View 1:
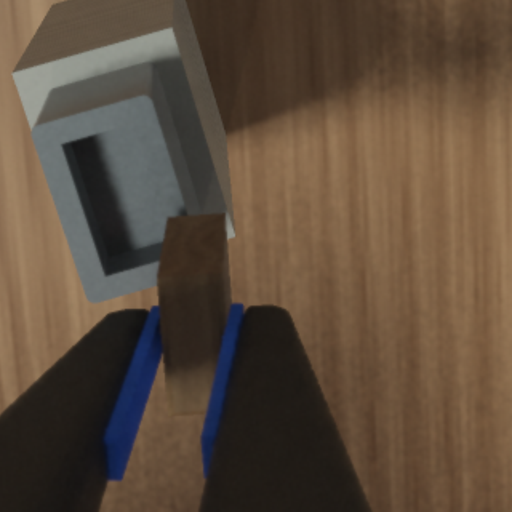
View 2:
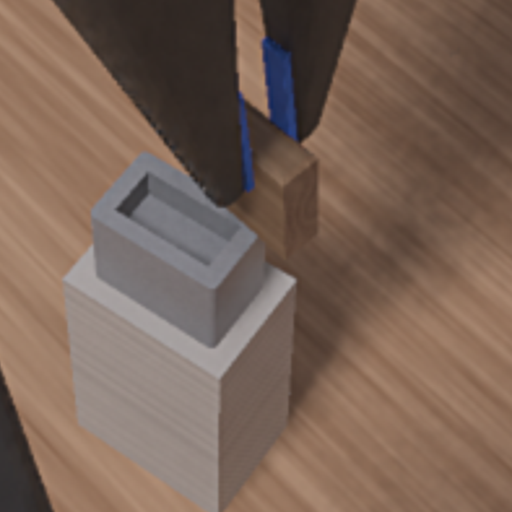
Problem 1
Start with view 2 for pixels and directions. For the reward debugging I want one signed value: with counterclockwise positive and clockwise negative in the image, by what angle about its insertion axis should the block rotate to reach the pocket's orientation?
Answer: 12°
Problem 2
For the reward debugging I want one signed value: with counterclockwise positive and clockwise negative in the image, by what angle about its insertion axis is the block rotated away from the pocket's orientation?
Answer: -12°
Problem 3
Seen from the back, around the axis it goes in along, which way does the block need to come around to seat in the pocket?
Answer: Counterclockwise
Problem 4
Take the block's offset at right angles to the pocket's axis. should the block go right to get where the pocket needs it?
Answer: no
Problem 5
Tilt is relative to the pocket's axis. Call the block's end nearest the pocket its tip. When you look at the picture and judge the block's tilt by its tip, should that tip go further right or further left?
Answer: The tip should go further left.
